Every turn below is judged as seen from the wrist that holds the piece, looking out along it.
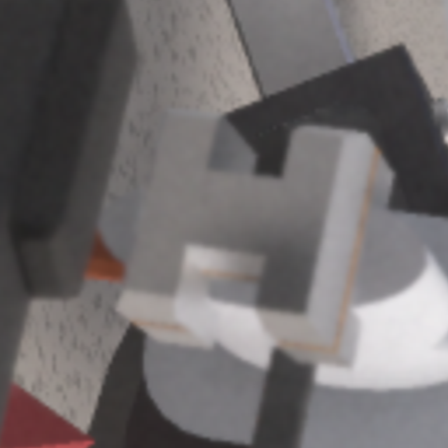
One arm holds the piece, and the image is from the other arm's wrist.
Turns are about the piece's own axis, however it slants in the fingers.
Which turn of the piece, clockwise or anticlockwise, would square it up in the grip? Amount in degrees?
30.9° clockwise
